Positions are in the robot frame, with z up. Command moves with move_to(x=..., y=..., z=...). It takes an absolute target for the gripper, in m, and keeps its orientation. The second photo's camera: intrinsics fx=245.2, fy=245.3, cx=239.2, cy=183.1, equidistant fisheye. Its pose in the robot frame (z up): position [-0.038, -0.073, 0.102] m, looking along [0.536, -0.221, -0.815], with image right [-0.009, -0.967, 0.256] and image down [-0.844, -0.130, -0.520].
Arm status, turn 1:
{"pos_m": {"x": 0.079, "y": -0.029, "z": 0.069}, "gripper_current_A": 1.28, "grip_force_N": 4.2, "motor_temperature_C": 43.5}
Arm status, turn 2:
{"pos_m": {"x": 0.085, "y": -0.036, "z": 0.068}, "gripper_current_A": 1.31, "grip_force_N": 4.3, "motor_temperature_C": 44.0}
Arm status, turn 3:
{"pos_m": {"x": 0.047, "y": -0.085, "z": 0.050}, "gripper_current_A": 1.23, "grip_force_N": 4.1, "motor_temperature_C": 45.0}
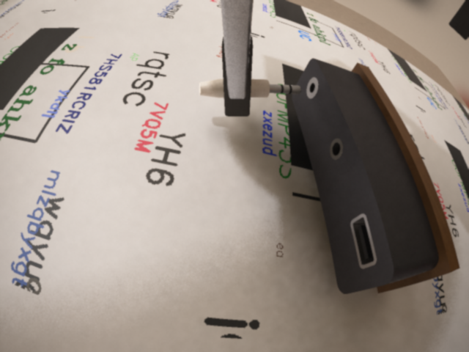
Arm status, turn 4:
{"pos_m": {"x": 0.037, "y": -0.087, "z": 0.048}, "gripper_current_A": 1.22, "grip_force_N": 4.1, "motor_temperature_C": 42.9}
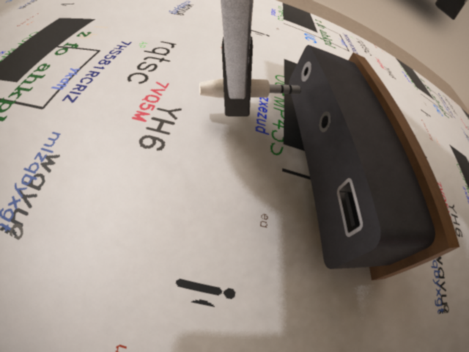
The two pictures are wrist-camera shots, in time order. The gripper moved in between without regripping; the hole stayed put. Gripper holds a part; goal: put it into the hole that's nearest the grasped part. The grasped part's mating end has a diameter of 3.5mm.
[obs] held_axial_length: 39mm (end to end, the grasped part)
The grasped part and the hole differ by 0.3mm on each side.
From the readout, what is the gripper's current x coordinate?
0.037 m
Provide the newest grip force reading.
4.1 N
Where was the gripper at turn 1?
{"x": 0.079, "y": -0.029, "z": 0.069}
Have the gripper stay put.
move_to(x=0.037, y=-0.087, z=0.048)
